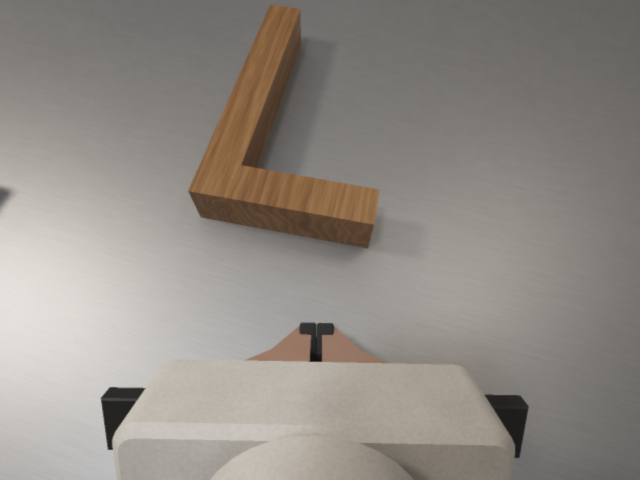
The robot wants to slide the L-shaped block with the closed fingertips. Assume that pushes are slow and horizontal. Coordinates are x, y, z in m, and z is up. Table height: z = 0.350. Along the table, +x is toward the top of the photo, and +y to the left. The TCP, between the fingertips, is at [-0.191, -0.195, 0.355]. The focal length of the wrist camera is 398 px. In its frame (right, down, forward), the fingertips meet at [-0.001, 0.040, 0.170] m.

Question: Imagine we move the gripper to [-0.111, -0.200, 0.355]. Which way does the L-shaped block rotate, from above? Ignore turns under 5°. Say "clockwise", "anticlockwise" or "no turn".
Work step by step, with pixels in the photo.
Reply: The push goes from [316, 333] to [326, 182].
In the photo, it goes mostly up.
The center of mass is at [269, 132]. Projected to the push's height, it's at [270, 140].
The push's line passes right of the center of mass.
Pushing up, right of the center of mass, turns it counterclockwise.
Answer: anticlockwise
